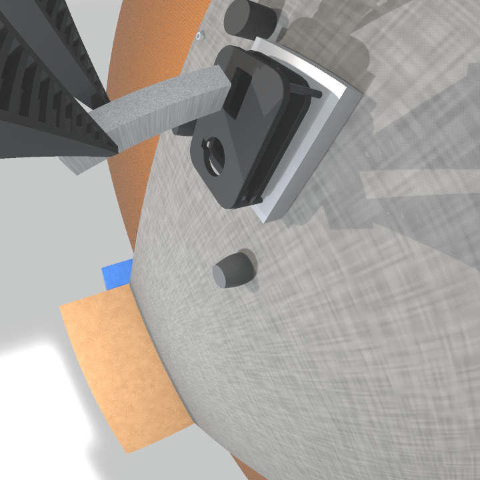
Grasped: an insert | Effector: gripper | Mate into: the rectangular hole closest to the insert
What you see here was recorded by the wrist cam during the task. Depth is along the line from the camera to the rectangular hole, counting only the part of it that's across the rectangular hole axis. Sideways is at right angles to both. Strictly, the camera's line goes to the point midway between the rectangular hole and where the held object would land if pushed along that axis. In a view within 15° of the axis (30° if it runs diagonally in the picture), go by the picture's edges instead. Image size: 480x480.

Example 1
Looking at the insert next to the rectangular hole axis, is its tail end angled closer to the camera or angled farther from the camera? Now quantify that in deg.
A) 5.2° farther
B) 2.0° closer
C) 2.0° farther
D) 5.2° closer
A
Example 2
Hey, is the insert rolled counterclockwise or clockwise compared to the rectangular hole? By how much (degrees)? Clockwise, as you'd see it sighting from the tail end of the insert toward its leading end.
27.4° clockwise
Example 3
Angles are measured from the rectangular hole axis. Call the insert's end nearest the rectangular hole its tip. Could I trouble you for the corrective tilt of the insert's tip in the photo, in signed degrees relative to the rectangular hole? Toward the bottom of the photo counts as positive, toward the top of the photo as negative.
+20.0°
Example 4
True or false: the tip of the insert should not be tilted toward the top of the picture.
True
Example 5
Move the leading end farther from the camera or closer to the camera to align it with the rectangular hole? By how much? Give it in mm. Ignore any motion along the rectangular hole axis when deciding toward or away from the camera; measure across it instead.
5.1 mm closer
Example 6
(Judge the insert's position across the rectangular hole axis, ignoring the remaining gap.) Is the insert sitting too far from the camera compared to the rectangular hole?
Yes
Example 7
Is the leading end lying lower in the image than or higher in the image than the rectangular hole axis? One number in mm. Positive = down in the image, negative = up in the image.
-1.8
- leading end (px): [219, 88]
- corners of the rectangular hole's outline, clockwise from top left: [236, 66], [252, 76], [235, 120], [222, 107]
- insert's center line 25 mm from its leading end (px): [181, 100]
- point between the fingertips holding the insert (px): [112, 132]
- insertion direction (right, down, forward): [0.80, -0.25, 0.55]
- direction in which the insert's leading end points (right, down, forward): [0.84, -0.48, 0.27]
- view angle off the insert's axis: 64.6°
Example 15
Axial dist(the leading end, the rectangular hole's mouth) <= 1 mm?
no
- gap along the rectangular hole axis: 9.4 mm
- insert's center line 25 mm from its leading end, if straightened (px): [181, 86]
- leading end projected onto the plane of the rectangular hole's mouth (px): [231, 89]
